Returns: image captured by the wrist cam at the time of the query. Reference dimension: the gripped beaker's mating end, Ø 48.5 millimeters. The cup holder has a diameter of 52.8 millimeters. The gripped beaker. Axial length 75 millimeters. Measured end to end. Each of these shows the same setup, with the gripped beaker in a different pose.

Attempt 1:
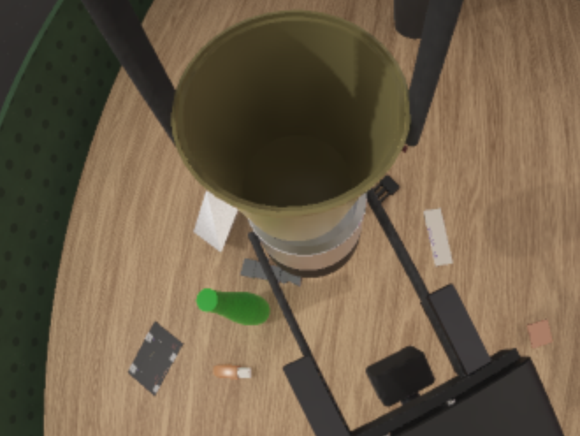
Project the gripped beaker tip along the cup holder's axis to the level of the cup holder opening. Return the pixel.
x=302, y=210

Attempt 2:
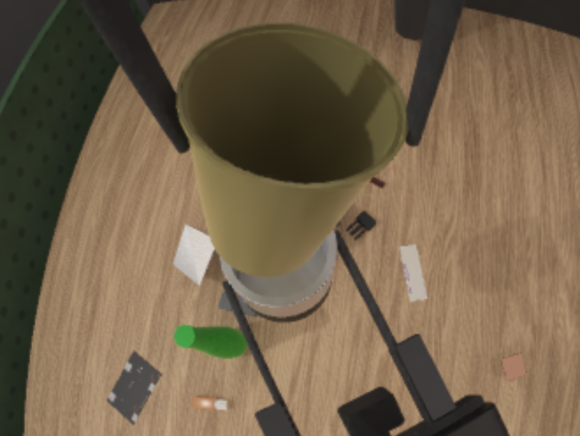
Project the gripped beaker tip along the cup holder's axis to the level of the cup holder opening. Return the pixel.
x=275, y=254

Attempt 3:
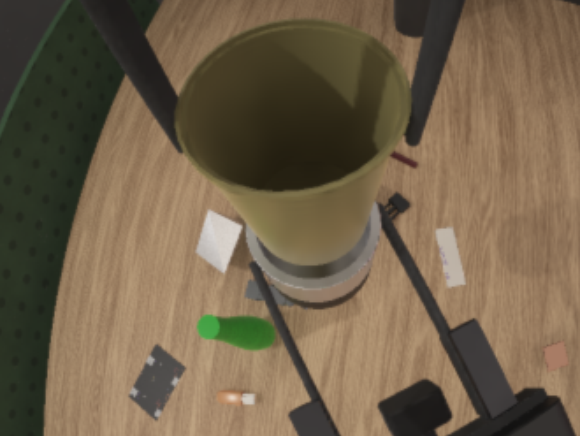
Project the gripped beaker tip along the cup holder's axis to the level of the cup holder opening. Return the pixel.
x=312, y=222

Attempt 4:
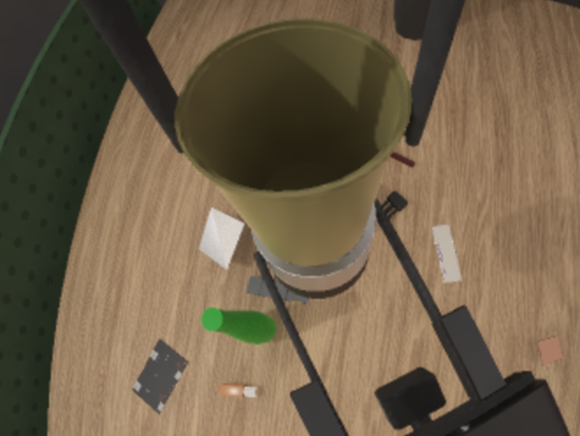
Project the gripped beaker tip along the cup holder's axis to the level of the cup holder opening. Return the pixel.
x=314, y=231

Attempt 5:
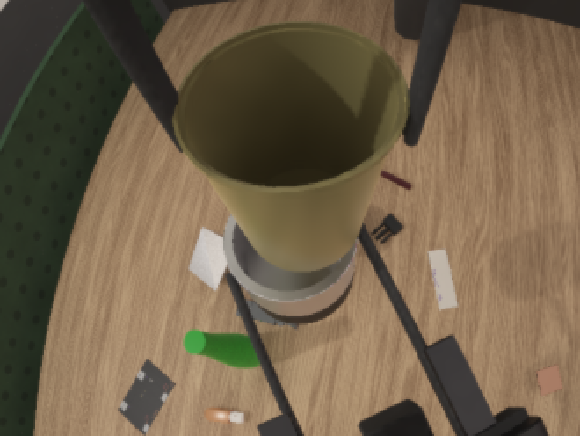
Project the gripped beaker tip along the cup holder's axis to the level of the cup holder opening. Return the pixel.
x=305, y=231

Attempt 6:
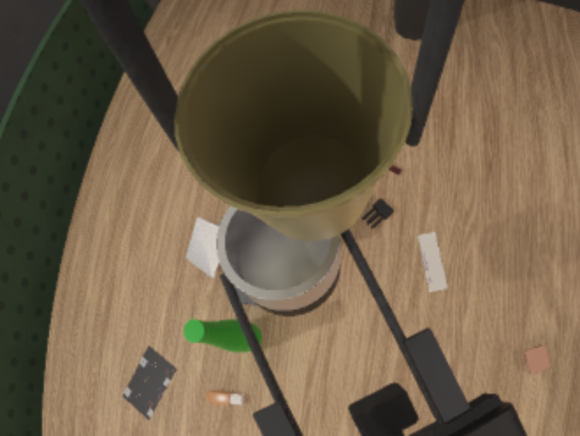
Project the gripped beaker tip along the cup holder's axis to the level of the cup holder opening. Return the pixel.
x=316, y=212

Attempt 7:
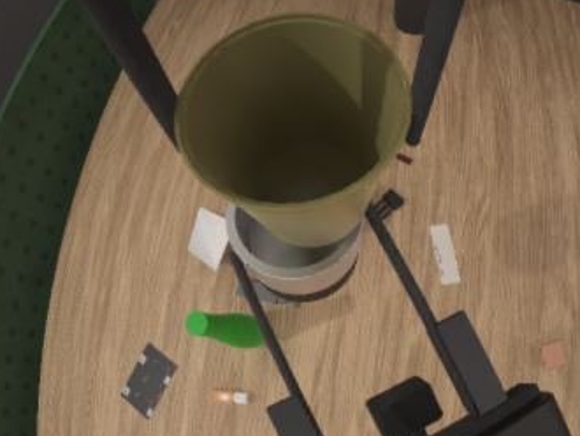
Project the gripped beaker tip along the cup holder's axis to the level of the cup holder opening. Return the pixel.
x=312, y=198

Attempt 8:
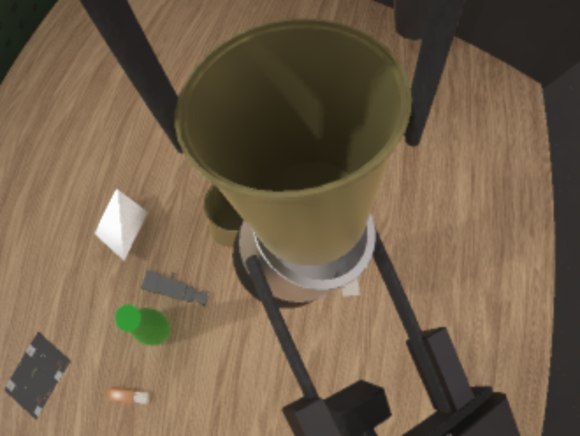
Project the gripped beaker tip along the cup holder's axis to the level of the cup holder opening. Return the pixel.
x=297, y=223
